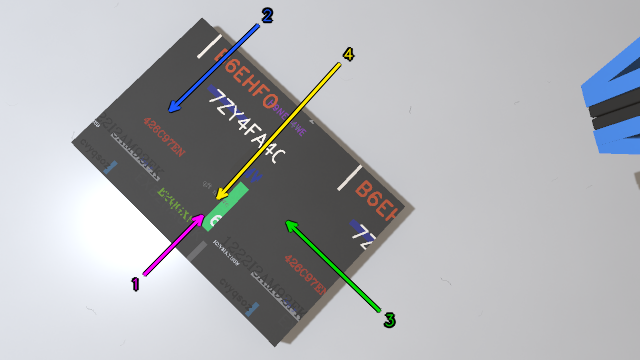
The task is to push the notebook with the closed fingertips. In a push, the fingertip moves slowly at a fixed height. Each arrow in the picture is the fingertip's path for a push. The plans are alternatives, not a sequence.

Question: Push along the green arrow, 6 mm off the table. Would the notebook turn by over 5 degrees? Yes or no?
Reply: No

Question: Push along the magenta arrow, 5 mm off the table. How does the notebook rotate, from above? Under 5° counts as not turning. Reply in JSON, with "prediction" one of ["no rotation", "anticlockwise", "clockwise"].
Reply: {"prediction": "no rotation"}

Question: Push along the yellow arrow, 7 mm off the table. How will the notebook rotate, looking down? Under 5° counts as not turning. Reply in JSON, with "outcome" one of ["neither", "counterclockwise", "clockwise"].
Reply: {"outcome": "neither"}
